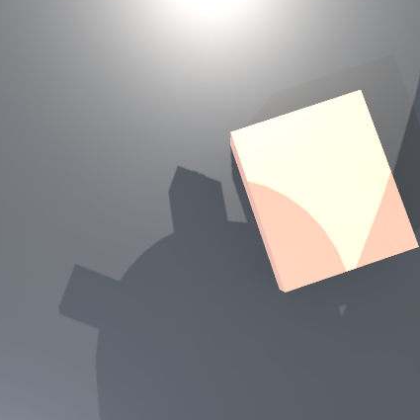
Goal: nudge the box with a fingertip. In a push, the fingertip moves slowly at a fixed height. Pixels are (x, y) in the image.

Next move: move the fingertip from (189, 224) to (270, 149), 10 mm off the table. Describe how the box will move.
It slides, and turns clockwise by about 30° (seen from above).
